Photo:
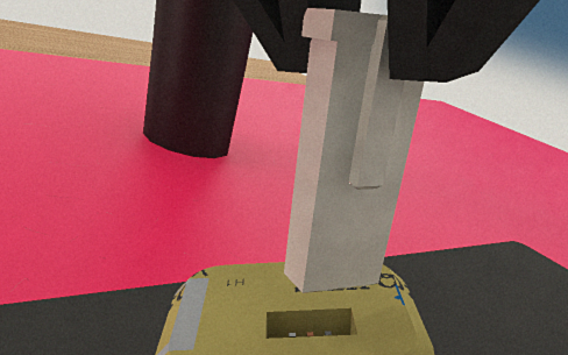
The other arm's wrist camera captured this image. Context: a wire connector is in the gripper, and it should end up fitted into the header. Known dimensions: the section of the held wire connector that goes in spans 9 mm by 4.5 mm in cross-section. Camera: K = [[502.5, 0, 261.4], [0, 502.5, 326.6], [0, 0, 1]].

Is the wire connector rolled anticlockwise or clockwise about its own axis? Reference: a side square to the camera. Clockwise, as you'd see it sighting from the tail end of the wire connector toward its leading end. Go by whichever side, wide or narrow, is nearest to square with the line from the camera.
Anticlockwise

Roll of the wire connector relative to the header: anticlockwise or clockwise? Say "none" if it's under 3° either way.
Anticlockwise

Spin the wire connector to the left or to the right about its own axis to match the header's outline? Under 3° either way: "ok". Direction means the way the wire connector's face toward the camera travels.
Left

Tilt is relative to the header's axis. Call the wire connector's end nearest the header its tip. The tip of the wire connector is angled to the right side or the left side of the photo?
It is angled to the left side.

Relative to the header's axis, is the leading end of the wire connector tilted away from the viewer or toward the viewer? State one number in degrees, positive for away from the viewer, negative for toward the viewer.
-3.4

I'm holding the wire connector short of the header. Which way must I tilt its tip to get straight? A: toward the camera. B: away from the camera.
B

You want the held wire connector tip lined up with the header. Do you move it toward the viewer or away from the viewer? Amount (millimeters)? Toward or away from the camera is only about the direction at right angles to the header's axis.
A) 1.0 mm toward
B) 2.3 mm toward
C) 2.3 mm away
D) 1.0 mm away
A

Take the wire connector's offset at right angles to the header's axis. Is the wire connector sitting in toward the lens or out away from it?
out

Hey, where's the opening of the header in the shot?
(309, 322)

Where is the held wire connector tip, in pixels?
(330, 280)

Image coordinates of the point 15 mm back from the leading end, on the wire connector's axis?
(356, 132)

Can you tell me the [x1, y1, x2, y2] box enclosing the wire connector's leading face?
[283, 267, 377, 295]

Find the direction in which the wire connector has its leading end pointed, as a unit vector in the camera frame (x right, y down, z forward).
[-0.08, 0.85, 0.53]

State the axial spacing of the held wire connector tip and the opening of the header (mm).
4.7

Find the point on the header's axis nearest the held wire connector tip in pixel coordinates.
(309, 285)

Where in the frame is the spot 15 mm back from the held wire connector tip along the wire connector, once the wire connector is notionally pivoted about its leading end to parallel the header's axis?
(332, 134)
